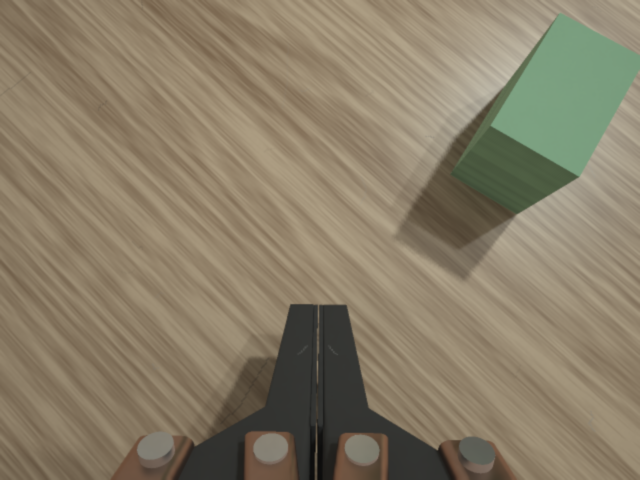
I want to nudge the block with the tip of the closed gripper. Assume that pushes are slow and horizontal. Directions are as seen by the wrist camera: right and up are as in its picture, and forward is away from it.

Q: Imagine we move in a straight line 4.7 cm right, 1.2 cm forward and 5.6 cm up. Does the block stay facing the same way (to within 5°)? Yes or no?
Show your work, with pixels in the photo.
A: The push goes from (317, 347) to (505, 114).
In the photo, it goes mostly up.
The center of mass is at (536, 123). Projected to the push's height, it's at (531, 128).
The push's line passes left of the center of mass.
Pushing up, left of the center of mass, turns it clockwise.
Answer: No
